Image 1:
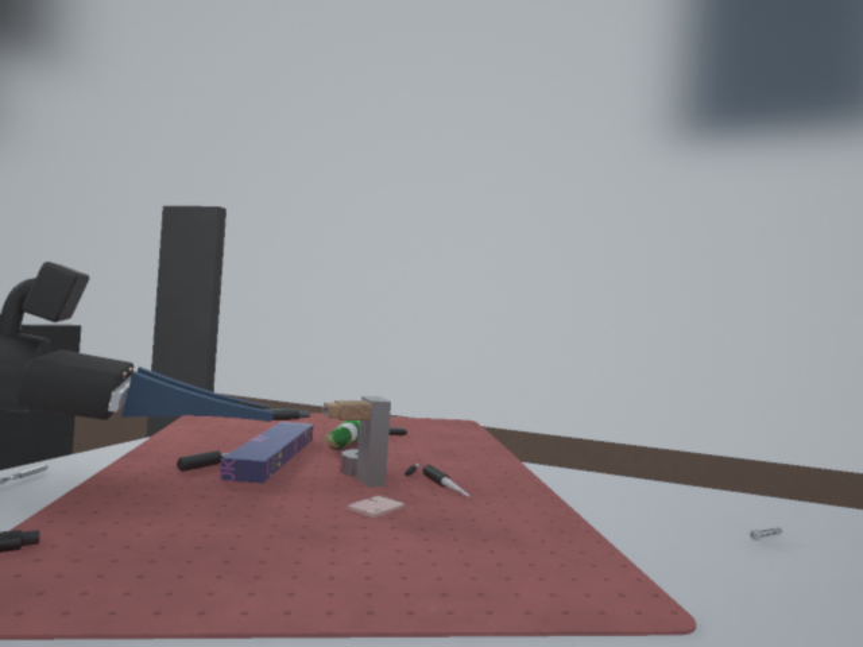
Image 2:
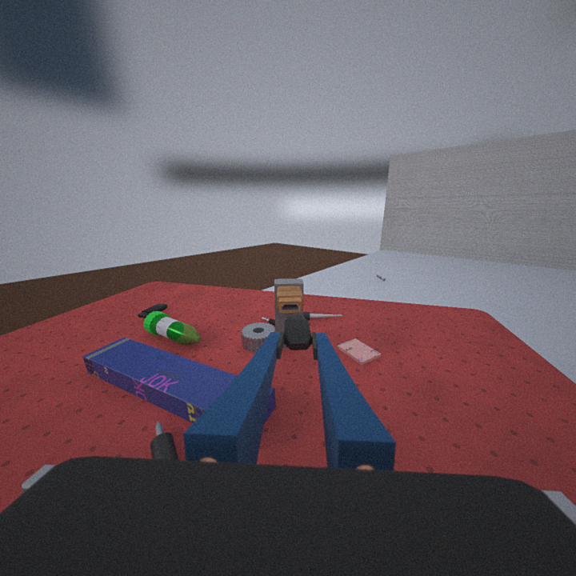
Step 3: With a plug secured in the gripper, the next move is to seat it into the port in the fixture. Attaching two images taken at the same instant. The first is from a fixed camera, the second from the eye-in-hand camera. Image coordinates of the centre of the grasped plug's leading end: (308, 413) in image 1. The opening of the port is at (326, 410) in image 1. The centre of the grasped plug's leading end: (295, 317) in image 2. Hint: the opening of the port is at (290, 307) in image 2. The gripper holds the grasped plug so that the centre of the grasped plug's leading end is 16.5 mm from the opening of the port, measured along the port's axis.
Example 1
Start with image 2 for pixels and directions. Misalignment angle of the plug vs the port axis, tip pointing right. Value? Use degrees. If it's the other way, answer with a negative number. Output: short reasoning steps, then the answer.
Tip at (295, 317)
30 mm back along its center line: (297, 337)
If it were straight, that would be at (298, 336)
The difference has a component of 0.8 px left
At about 1.44 px/mm, that's 0.8 / 1.44 = 0.6 mm
Its tail end leans asin(0.6 / 30) = 1° that way, so its tip points right
Final answer: 1
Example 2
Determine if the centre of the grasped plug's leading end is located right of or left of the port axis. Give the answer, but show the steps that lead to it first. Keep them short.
Tip at (295, 317), port at (290, 307)
Gap along the axis ≈ 16.5 mm
Pushed straight in, it lands at (294, 309)
Its miss has a component of 4.0 px right
Scale that way ≈ 1.14 px/mm
Offset = 4.0 / 1.14 = 3.5 mm
Final answer: right
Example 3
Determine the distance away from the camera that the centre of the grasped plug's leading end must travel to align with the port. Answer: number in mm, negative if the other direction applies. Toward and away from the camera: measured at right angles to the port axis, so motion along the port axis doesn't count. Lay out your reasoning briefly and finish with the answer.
Image 2: tip at (295, 317), port at (290, 307)
Image 1: tip at (308, 413), port at (326, 410)
Let g be the gap along the axis, d the offset away from image 2's camera, and s the offset to the right in image 2
s ≈ 3.5 mm
In image 2 it looks 9.0 mm out along the axis: 0.4 g + 0.92 d - 0.02 s = 9.0
In image 1 it looks 15.0 mm out along the axis: 0.96 g + 0.02 d - 0.27 s = 15.0
Solving: g = 16.6 mm, d = 2.7 mm
Final answer: -2.7
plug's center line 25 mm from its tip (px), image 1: (278, 414)
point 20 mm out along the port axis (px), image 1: (303, 410)
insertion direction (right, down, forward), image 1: [0.90, 0.06, 0.43]
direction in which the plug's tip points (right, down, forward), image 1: [0.91, 0.05, 0.41]
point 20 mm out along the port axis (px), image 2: (291, 317)
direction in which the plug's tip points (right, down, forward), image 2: [-0.02, -0.33, 0.94]
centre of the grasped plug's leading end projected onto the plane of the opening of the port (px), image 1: (327, 413)
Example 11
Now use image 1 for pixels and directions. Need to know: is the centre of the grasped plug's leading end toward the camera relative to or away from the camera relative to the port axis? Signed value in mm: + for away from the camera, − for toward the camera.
-3.3
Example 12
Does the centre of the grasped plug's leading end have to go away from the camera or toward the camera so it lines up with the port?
away
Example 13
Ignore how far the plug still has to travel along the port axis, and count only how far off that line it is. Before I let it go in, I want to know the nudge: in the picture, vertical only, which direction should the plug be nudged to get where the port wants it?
Up
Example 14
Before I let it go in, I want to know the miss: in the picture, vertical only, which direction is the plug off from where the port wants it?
Down
